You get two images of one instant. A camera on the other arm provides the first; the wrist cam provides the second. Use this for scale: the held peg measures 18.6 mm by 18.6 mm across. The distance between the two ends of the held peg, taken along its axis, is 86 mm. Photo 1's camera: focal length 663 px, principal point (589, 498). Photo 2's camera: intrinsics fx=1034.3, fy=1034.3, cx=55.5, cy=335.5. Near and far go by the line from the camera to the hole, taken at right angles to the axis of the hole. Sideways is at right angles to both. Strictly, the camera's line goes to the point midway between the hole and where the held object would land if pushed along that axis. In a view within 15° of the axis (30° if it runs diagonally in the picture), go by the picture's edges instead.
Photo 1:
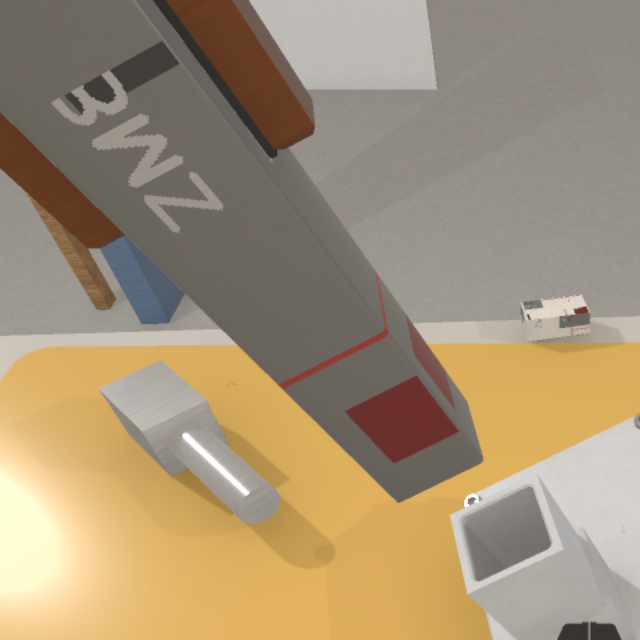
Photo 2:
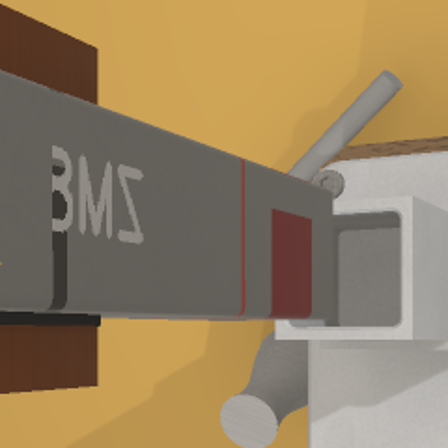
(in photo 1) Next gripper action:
It's lined up and straight, so guide it straight in.
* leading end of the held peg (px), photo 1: (432, 449)
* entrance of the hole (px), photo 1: (503, 531)
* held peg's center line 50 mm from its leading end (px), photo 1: (250, 231)
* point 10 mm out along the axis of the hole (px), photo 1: (484, 508)
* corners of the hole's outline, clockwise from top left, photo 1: (459, 517), (530, 483), (551, 545), (474, 582)
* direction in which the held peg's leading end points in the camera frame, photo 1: [0.32, 0.54, 0.78]
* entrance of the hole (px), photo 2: (341, 270)
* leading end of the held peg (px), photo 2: (270, 256)
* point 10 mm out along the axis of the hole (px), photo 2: (322, 267)
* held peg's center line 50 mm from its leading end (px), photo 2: (96, 227)
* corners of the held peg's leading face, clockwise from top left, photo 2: (212, 197), (333, 188), (333, 319), (212, 320)
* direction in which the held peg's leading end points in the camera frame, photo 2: [0.54, 0.00, 0.84]
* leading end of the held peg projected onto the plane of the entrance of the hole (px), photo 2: (339, 268)
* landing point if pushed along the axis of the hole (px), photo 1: (502, 532)
